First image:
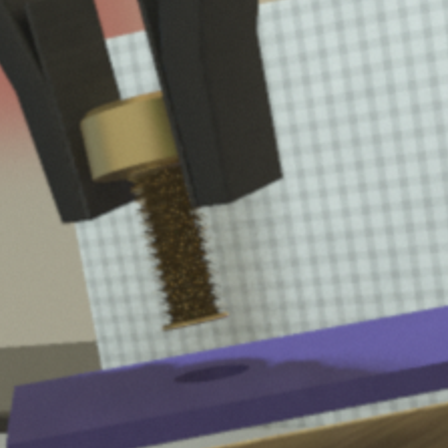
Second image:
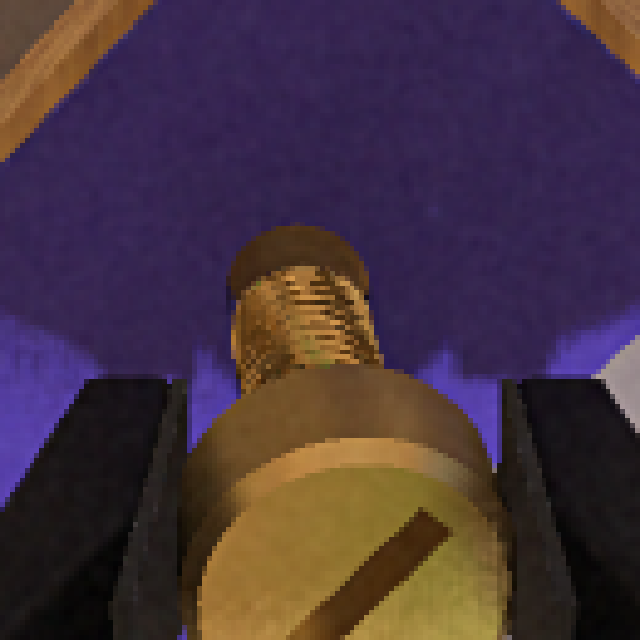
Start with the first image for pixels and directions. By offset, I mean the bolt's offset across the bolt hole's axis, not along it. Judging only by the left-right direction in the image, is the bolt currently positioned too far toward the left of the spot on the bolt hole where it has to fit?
Yes
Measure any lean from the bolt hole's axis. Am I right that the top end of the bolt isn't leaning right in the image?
Yes
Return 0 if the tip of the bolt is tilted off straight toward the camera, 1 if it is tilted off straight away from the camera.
0
